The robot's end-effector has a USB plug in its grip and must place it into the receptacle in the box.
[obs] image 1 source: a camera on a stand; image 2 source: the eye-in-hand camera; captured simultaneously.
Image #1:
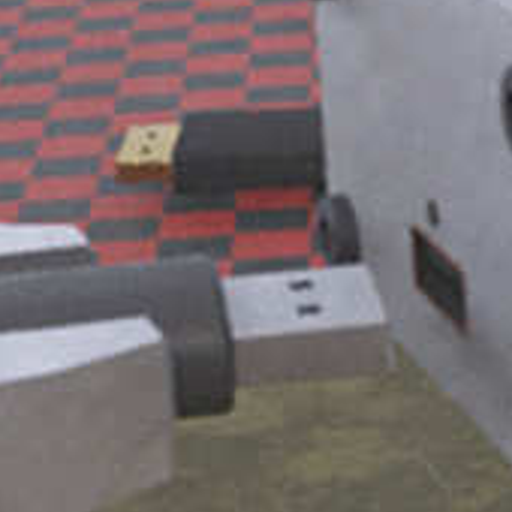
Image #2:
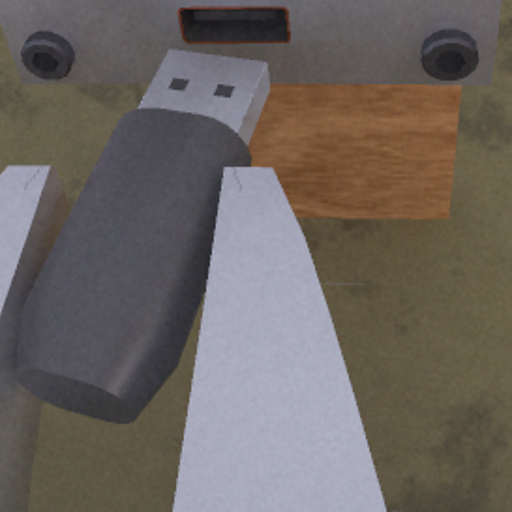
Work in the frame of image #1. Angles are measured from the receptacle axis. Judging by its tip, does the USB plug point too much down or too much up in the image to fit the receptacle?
down
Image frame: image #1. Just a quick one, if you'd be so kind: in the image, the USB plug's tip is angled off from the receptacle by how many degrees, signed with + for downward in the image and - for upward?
+3°
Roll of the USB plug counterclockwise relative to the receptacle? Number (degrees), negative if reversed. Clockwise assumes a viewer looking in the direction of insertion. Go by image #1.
-1
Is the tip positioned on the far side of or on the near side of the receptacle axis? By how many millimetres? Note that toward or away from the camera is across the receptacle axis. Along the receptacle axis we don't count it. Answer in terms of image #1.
2.4 mm to the far side
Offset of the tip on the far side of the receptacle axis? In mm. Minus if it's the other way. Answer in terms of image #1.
2.4
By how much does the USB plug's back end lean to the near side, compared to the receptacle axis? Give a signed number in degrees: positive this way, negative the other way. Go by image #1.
-9
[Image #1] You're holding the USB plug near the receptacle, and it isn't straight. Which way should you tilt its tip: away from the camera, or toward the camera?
away
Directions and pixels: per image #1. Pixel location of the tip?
(381, 317)
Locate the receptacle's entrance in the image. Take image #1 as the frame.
(438, 278)
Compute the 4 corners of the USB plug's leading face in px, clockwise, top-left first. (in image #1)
(369, 262), (390, 318), (394, 374), (372, 316)
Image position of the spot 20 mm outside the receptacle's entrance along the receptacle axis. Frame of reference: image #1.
(183, 319)
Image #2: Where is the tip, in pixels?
(219, 68)
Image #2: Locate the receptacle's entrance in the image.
(234, 25)
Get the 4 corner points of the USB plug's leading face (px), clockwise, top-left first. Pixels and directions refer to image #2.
(168, 47), (268, 60), (271, 89), (174, 76)
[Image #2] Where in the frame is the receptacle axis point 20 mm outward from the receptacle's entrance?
(206, 152)
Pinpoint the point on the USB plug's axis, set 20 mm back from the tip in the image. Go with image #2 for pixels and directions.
(158, 200)
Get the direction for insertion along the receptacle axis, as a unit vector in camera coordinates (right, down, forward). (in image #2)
[0.04, -0.72, 0.69]
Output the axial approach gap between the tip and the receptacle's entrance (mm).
4.3
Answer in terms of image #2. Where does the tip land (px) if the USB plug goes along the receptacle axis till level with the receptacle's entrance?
(225, 44)
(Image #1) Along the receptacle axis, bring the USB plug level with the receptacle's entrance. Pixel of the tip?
(434, 308)
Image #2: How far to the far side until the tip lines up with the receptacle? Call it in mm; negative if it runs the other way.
-3.2
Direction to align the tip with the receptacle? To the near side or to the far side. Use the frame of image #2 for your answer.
near side
